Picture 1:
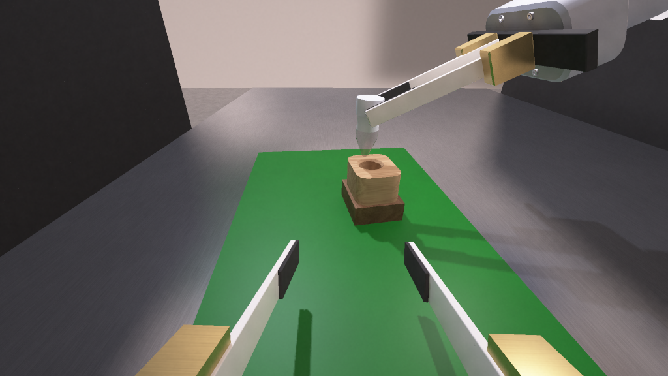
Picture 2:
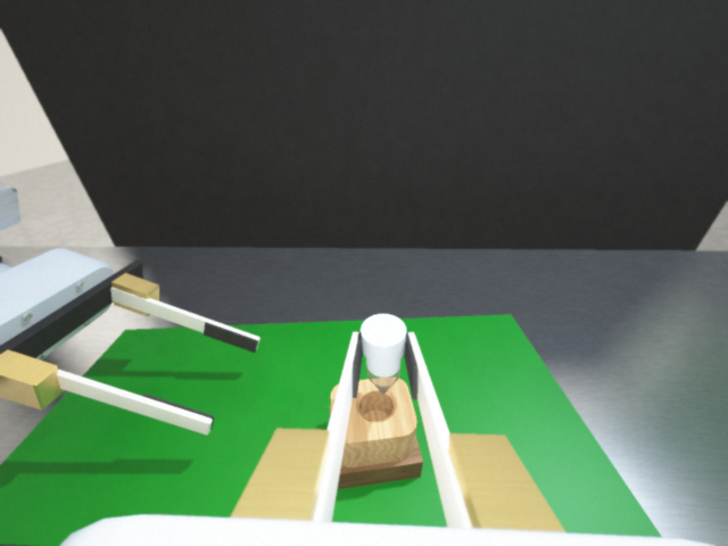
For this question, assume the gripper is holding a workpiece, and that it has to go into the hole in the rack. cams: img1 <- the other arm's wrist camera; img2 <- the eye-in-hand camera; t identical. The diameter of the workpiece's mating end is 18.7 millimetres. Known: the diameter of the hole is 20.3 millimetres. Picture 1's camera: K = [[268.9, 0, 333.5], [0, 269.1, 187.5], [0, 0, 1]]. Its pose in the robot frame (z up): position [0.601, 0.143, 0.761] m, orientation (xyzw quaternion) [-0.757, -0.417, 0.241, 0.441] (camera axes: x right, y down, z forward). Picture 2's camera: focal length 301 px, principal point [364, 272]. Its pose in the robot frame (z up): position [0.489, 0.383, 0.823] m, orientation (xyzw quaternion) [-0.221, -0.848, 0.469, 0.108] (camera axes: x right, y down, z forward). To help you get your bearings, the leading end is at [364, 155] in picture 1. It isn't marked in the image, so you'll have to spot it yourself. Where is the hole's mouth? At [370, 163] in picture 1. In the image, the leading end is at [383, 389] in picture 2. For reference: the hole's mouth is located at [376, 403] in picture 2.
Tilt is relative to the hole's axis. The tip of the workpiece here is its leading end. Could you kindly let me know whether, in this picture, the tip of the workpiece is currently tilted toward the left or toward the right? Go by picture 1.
The tip is tilted toward the left.

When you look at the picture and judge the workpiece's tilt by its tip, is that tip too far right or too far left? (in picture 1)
The tip is too far left.

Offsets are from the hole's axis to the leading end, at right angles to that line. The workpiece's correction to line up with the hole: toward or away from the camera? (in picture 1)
Toward
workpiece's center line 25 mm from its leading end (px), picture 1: [367, 128]
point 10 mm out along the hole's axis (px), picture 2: [376, 392]
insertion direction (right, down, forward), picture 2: [0.02, 0.84, 0.54]
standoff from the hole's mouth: 6 mm
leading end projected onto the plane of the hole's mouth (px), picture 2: [383, 396]
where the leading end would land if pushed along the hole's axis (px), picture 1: [364, 162]
